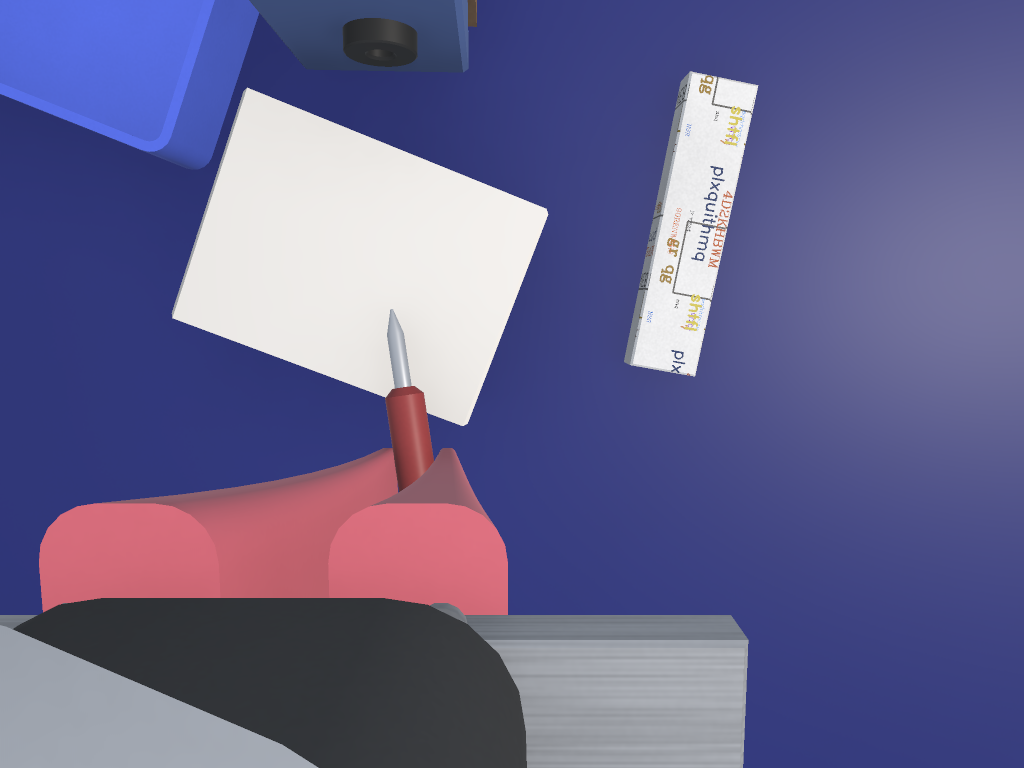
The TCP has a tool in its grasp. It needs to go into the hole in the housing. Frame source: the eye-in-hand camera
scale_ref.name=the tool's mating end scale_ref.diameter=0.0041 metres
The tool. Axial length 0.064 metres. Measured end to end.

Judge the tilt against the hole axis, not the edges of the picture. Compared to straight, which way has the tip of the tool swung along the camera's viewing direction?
Away from the camera
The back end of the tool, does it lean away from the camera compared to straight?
No
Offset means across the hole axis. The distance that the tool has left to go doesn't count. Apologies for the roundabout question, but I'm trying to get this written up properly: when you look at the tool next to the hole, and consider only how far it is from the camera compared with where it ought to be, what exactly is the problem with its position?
It's too far from the camera
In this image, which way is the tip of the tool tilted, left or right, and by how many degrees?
Left, 7 degrees
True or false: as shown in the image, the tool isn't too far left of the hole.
True
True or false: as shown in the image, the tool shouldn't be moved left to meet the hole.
False
